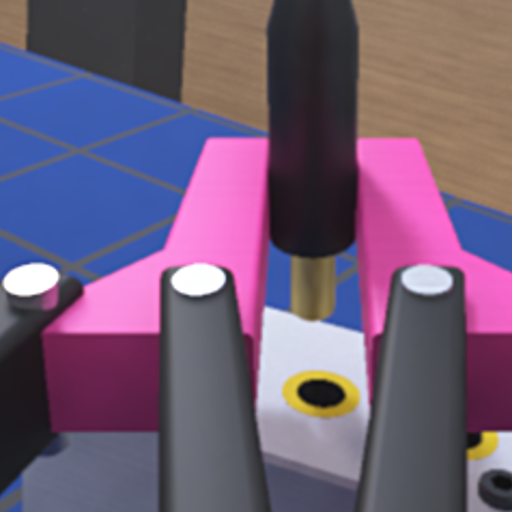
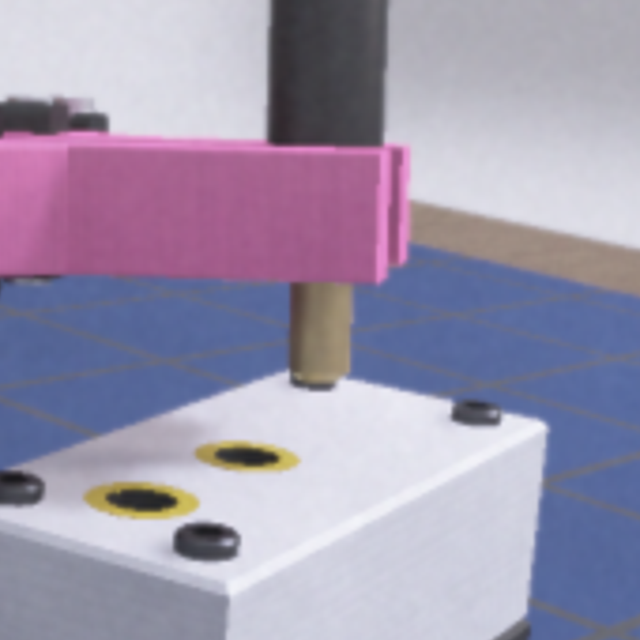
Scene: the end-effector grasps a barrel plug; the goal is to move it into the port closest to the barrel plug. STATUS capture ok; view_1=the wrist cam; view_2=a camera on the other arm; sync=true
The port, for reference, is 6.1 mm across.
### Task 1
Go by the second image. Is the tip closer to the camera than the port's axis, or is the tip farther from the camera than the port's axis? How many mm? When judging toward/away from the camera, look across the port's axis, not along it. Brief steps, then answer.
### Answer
The second image: tip at (318, 379), port at (247, 456)
The first image: tip at (312, 313), port at (321, 393)
Let g be the gap along the axis, d the offset away from the second image's camera, and s the offset to the right in the second image
s ≈ 5.8 mm
In the second image it looks 7.3 mm out along the axis: 0.96 g + 0.29 d - 0.01 s = 7.3
In the first image it looks -2.0 mm across the axis (right is positive): -0.98 d - 0.21 s = -2.0
Solving: g = 7.4 mm, d = 0.8 mm
Answer: 0.8 mm farther

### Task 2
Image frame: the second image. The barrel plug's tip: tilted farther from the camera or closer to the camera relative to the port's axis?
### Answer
Closer

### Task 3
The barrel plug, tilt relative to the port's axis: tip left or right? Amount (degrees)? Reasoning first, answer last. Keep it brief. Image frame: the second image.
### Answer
Tip at (318, 379)
30 mm back along its center line: (327, 39)
If it were straight, that would be at (348, 41)
The difference has a component of 20.0 px left
At about 11.56 px/mm, that's 20.0 / 11.56 = 1.7 mm
Its top leans asin(1.7 / 30) = 3° that way, so its tip points right
Answer: 3° right

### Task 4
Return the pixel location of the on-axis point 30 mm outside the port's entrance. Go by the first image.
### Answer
(344, 163)

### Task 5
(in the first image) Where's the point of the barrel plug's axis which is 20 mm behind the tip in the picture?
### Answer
(312, 168)

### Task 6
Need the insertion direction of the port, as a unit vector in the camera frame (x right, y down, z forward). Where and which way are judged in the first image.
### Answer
[-0.09, 0.96, 0.27]

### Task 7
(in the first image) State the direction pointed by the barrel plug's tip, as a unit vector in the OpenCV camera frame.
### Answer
[0.00, 0.94, 0.34]

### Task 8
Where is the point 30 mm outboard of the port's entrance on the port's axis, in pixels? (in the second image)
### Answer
(273, 123)

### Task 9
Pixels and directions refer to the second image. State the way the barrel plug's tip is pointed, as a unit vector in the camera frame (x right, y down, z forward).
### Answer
[-0.03, 0.99, 0.11]

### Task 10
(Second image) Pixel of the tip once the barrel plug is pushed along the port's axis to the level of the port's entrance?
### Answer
(311, 459)

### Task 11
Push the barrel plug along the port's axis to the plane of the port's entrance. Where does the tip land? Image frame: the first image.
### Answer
(307, 365)

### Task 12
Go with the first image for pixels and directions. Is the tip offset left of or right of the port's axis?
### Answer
Left
